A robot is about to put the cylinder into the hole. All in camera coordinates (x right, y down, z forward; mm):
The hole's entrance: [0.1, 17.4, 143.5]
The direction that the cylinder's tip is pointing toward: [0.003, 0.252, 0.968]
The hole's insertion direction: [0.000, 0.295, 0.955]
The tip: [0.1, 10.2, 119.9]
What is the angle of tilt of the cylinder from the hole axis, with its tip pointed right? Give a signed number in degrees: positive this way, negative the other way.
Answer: 0

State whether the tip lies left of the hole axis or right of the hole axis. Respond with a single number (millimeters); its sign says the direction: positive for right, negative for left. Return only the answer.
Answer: 0.0

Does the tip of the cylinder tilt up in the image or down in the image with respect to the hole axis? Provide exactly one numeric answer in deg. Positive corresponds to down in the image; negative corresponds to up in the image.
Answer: -3
